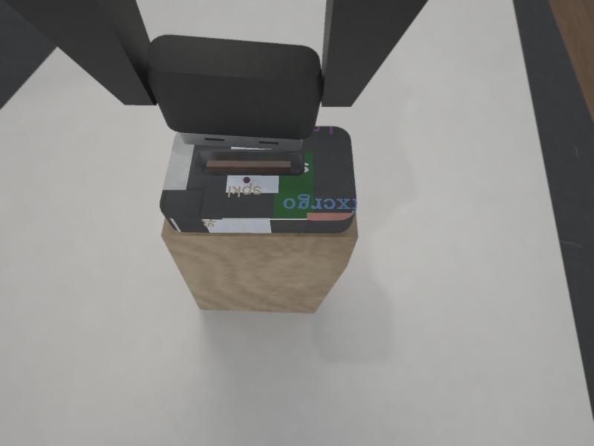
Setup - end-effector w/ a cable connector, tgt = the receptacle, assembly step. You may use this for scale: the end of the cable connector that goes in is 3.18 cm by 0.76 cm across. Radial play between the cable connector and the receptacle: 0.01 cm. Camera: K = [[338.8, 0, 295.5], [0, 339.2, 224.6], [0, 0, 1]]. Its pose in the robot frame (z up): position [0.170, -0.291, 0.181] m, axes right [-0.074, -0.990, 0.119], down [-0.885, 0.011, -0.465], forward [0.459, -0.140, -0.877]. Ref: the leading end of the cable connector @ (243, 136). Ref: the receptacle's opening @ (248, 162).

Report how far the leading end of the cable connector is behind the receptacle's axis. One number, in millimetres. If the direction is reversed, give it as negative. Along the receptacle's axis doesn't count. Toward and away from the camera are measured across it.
0.0
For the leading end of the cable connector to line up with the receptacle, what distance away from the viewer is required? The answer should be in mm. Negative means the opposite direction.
0.0
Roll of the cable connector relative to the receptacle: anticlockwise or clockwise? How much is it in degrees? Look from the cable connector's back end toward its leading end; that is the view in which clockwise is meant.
0 degrees
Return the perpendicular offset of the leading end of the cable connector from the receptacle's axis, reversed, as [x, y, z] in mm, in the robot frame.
[0.0, 0.0, 0.0]
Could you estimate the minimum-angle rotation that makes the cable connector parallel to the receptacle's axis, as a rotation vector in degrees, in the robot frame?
[-4, 9, -1]
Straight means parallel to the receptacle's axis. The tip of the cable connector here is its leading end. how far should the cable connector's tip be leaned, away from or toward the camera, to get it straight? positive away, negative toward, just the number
-9°
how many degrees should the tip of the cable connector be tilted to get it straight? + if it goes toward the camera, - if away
+9°
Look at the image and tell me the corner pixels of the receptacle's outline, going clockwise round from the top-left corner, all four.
(197, 151), (301, 152), (301, 173), (193, 172)
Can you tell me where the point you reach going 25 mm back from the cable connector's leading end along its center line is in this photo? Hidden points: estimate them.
(236, 64)
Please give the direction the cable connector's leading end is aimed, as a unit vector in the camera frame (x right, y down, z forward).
[-0.09, 0.33, 0.94]
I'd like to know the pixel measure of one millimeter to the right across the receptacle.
3.3
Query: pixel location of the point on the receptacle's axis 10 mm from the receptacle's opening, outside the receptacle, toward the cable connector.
(244, 139)
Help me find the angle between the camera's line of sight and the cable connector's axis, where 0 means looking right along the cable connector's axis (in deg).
34 degrees
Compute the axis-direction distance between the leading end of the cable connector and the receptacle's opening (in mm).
11.2 mm
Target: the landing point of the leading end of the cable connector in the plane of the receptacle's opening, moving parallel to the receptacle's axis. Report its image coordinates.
(248, 162)
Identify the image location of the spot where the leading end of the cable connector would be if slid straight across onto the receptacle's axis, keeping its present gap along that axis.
(243, 135)
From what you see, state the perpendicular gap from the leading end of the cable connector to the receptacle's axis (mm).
0.0 mm
